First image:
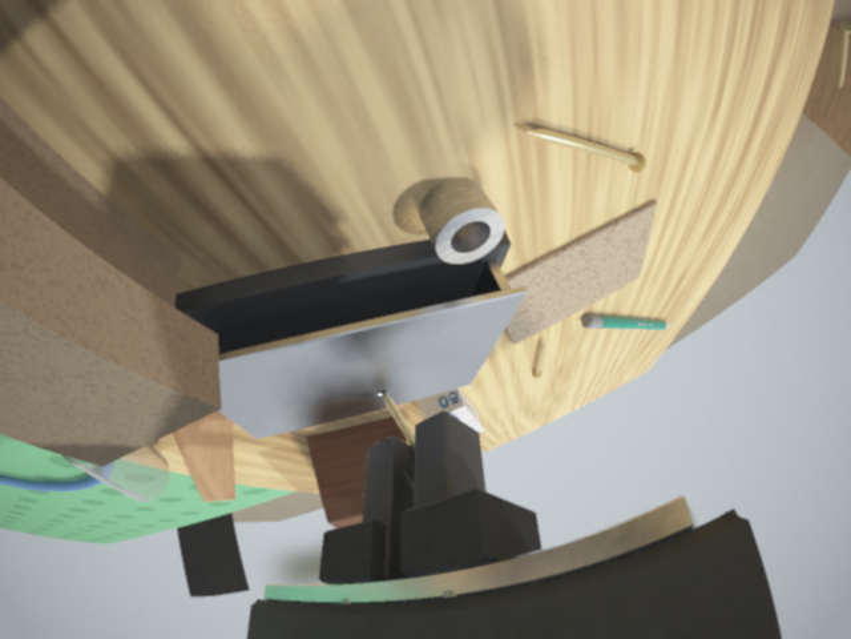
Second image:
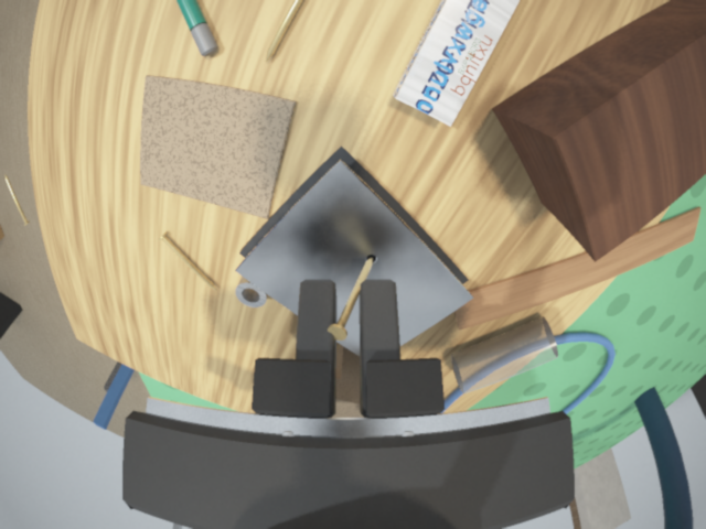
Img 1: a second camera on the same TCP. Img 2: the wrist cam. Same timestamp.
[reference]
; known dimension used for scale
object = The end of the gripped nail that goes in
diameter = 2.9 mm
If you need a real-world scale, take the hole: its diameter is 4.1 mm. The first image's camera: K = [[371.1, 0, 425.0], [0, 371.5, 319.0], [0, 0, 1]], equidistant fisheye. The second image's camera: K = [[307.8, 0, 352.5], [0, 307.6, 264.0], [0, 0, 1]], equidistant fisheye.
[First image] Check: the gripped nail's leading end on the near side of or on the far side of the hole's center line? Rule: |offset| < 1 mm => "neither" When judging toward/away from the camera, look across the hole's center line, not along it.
neither
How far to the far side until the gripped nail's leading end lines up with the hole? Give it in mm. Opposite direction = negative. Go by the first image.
-0.5
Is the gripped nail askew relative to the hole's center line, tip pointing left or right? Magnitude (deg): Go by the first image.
left, 12°
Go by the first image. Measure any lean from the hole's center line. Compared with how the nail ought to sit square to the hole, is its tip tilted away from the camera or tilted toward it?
Away from the camera
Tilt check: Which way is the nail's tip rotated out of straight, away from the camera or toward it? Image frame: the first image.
The tip is rotated 12° away from the camera.
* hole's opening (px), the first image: (382, 392)
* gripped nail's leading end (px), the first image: (383, 393)
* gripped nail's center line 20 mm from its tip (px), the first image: (412, 439)
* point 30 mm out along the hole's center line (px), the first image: (408, 476)
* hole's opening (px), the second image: (371, 259)
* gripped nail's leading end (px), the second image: (371, 258)
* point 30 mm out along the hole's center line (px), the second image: (376, 306)
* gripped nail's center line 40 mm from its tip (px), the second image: (341, 324)
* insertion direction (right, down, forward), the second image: [-0.01, -0.56, 0.83]
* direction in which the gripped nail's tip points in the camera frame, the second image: [0.29, -0.55, 0.78]
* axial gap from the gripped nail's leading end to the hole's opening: 0.2 mm
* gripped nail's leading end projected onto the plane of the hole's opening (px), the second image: (371, 257)
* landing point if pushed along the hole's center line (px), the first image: (383, 392)
